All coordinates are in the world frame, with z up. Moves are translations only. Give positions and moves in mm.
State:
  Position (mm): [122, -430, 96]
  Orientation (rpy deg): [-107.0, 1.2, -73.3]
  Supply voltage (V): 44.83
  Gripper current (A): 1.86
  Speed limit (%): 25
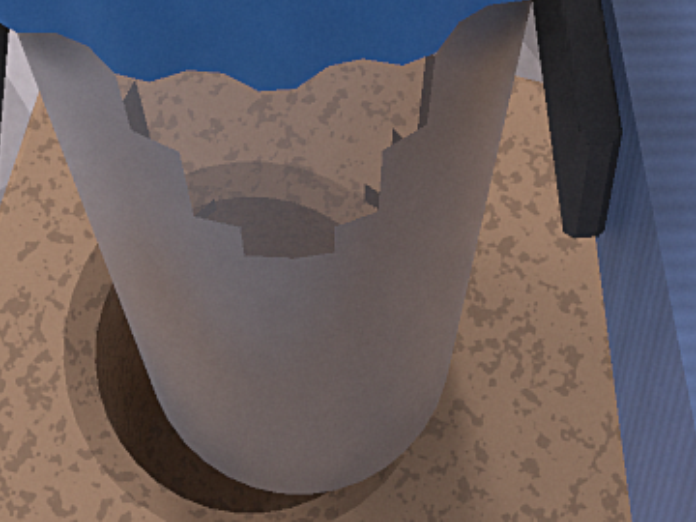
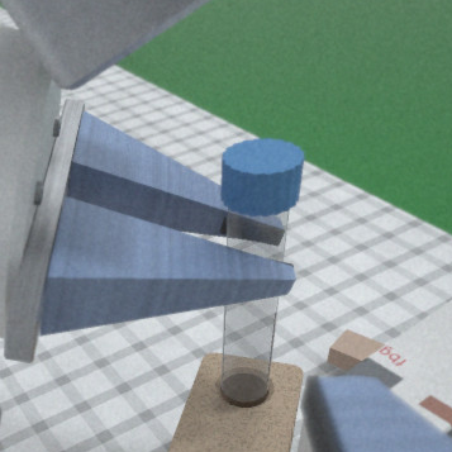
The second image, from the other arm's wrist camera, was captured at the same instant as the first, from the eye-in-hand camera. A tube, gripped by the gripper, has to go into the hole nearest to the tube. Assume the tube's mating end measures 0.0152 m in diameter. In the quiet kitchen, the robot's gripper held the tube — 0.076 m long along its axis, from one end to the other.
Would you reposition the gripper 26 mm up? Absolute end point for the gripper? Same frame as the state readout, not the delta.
[122, -430, 122]
